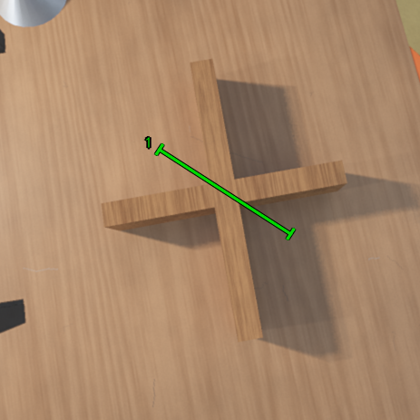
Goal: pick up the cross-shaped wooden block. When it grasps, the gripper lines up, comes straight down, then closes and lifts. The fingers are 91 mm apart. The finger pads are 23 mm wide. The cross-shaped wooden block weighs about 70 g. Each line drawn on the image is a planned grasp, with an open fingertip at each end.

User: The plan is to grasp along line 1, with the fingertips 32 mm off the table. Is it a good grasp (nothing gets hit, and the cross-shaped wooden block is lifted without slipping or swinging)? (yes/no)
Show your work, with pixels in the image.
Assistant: Open fingertips: [159, 149] and [290, 233]
Way in: clear.
Between the pads: nothing. They close 4 mm short of it.
Answer: no
